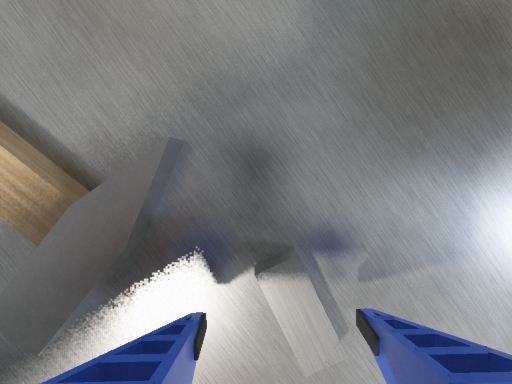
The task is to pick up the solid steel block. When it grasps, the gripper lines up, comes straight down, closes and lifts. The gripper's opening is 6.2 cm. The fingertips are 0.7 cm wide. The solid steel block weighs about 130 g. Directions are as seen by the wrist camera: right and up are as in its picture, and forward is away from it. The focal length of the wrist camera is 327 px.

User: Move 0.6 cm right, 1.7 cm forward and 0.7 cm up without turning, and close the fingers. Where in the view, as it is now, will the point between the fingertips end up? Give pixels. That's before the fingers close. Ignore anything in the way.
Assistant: (292, 290)

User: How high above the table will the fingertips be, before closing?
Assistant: 0.7 cm

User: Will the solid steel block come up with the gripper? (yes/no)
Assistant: yes

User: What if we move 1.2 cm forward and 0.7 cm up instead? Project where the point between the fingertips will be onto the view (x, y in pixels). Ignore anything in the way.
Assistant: (278, 292)

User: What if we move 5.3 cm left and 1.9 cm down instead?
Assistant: (154, 364)

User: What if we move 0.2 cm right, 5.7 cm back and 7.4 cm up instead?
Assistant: (309, 102)
